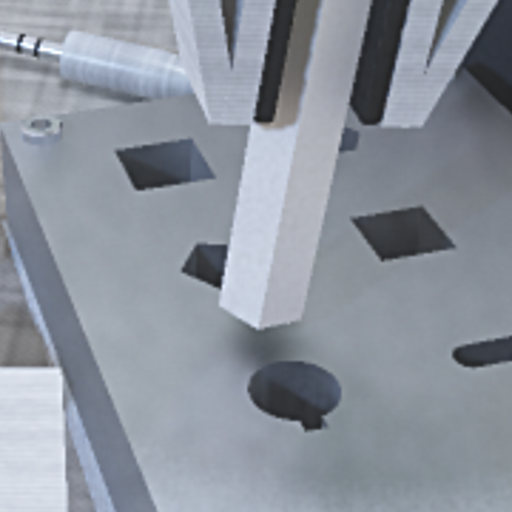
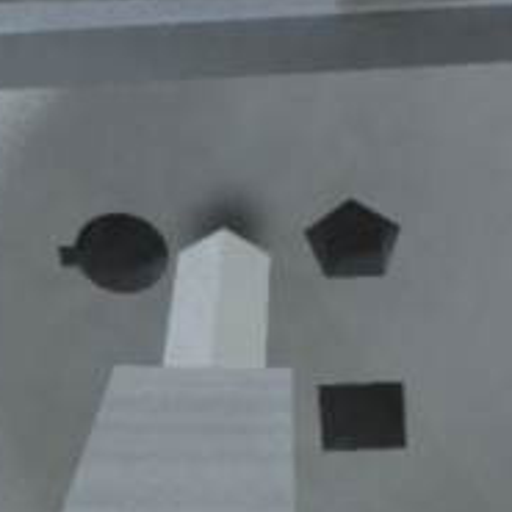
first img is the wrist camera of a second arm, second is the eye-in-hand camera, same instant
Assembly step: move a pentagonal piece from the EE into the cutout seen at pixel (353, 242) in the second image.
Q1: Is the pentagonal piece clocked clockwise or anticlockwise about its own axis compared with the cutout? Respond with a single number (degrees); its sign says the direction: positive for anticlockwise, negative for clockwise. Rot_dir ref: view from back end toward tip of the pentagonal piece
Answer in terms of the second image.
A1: -5
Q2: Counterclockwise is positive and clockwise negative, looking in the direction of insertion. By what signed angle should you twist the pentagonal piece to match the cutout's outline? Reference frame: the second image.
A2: +5°
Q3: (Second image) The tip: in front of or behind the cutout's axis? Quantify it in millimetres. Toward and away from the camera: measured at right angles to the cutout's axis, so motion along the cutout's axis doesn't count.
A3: Behind, 1.8 mm
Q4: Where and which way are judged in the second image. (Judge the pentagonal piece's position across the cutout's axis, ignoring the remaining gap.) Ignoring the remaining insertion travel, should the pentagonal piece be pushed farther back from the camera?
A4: No.
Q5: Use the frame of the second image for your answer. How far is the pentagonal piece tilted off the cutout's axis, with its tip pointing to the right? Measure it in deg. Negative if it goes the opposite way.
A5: -2
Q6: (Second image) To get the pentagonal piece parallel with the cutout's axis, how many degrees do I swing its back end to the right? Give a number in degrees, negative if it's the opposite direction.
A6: -2
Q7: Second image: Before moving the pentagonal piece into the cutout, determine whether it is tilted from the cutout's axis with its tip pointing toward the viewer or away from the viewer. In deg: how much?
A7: Toward, 8 degrees
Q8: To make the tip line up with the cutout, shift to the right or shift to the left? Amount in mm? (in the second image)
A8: Right, 14.1 mm
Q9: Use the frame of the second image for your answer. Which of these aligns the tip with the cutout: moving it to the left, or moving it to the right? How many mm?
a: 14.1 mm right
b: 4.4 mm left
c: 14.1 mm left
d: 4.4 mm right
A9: a
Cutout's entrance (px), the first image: [222, 264]
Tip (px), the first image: [260, 305]
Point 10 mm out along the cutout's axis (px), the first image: [224, 198]
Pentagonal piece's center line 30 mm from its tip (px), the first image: [306, 76]
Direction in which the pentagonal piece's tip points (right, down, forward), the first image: [-0.09, 0.82, 0.56]
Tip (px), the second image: [224, 265]
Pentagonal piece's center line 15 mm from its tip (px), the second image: [215, 361]
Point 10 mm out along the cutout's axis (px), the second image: [354, 291]
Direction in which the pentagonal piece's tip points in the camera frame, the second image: [-0.01, -0.60, 0.80]
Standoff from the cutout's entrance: 3.6 mm
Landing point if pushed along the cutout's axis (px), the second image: [227, 248]
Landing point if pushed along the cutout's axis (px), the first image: [259, 328]
